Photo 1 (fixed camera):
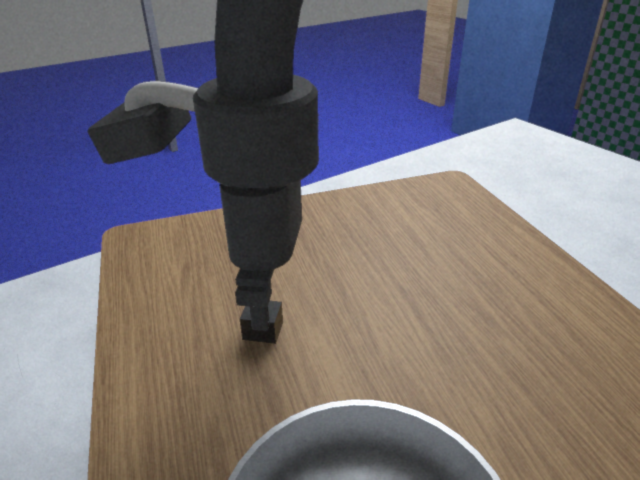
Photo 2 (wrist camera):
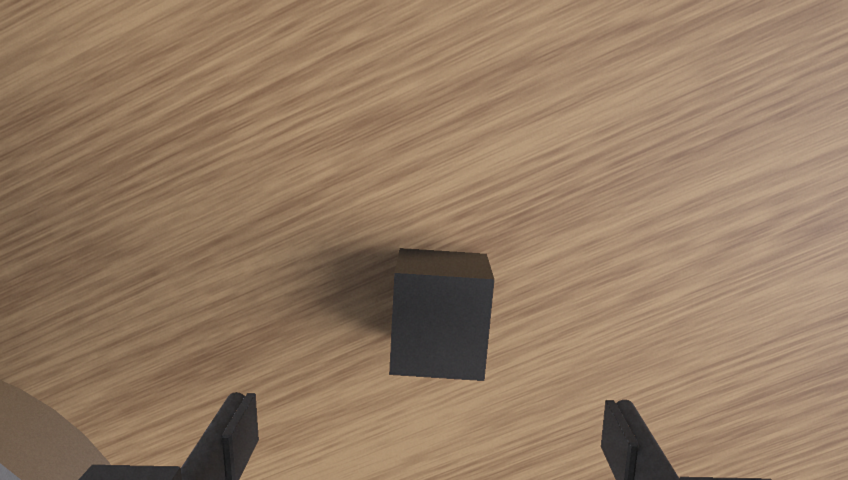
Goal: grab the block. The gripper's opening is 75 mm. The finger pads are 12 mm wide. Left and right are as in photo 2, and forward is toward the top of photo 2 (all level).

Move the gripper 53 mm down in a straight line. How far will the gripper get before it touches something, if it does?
About 47 mm
